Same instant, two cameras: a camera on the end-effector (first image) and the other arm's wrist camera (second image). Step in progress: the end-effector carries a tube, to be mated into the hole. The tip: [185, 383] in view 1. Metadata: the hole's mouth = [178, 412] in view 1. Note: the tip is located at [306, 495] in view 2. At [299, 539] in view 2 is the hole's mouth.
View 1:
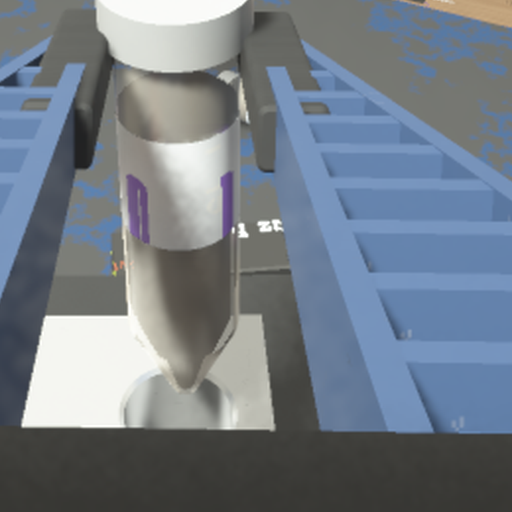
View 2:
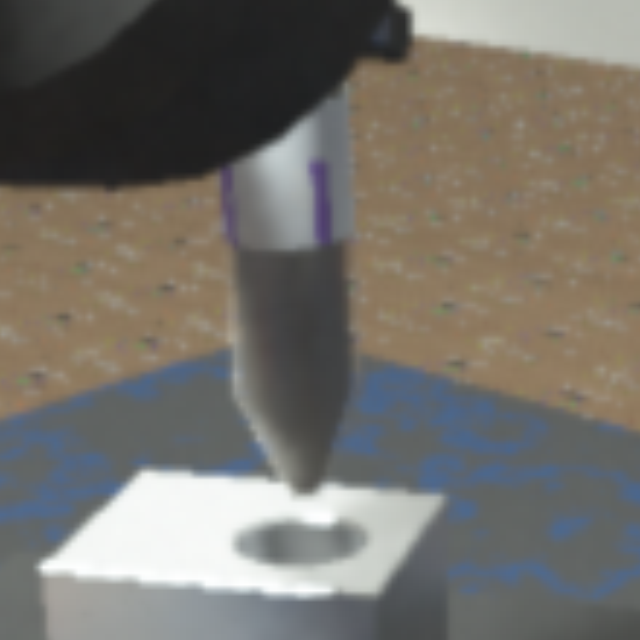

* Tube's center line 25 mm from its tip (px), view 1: [182, 266]
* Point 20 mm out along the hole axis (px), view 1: [179, 321]
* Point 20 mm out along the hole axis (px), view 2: [295, 399]
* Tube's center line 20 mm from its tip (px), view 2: [296, 353]
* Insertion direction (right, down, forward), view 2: [-0.02, 0.88, 0.48]
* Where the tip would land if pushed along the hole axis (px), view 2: [307, 539]
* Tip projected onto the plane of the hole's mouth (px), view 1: [185, 410]

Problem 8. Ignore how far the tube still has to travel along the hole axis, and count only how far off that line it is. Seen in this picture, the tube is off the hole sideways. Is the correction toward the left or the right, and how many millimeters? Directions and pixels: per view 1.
Toward the left, 1 mm

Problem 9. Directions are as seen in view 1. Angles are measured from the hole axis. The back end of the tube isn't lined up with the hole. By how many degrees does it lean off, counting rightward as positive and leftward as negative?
-2°

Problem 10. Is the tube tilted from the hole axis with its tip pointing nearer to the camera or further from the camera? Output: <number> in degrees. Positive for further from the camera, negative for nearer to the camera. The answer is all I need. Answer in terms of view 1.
1

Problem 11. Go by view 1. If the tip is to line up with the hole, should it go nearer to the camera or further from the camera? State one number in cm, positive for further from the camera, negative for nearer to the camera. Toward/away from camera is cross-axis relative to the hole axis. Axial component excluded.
0.0
